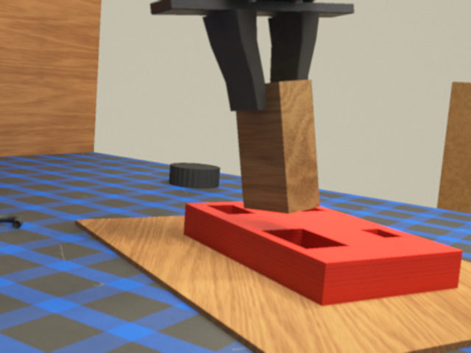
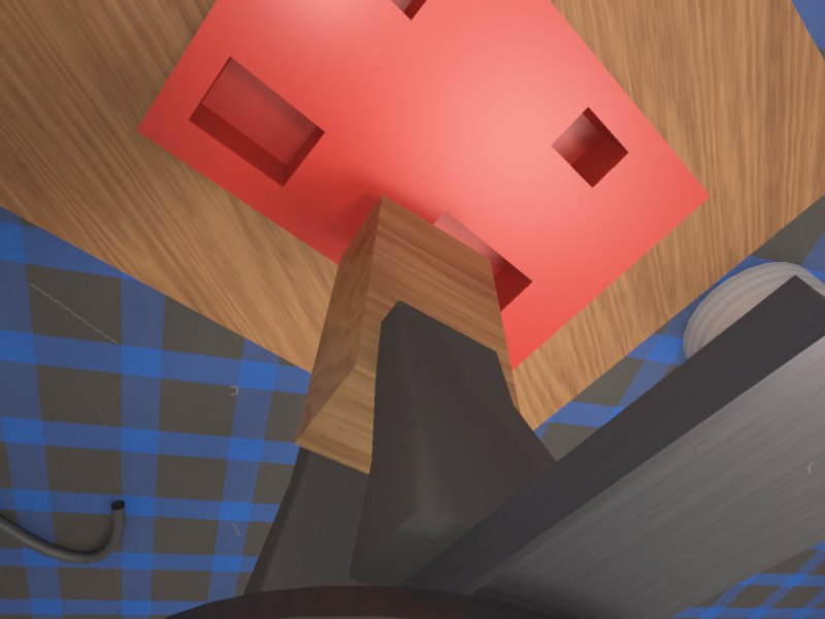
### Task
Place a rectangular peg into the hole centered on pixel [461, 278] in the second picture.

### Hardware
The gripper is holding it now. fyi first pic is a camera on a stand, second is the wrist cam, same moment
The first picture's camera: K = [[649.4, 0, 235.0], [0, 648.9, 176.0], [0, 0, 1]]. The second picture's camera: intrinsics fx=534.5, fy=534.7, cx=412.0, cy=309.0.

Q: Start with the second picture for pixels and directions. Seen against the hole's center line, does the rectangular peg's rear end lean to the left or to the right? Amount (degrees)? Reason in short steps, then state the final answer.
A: Tip at (415, 258)
20 mm back along its center line: (414, 296)
If it were straight, that would be at (425, 293)
The difference has a component of 11.8 px to the left
At about 3.72 px/mm, that's 11.8 / 3.72 = 3.2 mm
Its rear end leans asin(3.2 / 20) = 9° that way, so its tip points to the right
So: 9° left

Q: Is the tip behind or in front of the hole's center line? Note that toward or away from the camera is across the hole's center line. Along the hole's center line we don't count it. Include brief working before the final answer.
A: The second picture: tip at (415, 258), hole at (461, 278)
The first picture: tip at (281, 207), hole at (304, 238)
Let g be the gap along the axis, d the offset away from the second picture's camera, and s the offset to the right in the second picture
s ≈ -11.6 mm
In the second picture it looks -11.0 mm out along the axis: 0.54 g + 0.84 d + 0.05 s = -11.0
In the first picture it looks 15.9 mm out along the axis: 0.98 g - 0.21 d + 0.03 s = 15.9
Solving: g = 12.2 mm, d = -20.3 mm
So: in front

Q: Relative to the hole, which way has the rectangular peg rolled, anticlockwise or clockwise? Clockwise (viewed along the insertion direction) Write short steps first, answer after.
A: Across its tip, its midline runs from (360, 227) to (465, 287)
Matched to the hole, that would run from (366, 220) to (459, 293)
So it's rolled about 9° anticlockwise
So: anticlockwise

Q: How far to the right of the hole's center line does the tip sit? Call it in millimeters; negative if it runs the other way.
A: -11.6
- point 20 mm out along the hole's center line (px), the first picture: (307, 201)
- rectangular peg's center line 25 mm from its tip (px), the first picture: (277, 164)
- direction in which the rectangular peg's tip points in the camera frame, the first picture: [0.08, 0.99, 0.12]
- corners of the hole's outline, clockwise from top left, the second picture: (446, 210), (533, 281), (474, 336), (386, 275)
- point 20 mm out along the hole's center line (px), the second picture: (475, 311)
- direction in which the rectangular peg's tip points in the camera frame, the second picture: [0.02, -0.58, 0.81]
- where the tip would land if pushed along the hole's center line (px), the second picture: (409, 240)
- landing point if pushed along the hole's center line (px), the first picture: (279, 228)

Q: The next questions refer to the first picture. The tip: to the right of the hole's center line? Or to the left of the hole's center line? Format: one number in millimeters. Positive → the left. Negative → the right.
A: 14.2

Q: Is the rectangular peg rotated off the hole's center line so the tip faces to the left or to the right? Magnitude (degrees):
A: 9° right

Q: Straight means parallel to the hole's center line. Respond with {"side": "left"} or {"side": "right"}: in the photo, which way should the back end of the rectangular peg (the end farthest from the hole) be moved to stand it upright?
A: {"side": "right"}
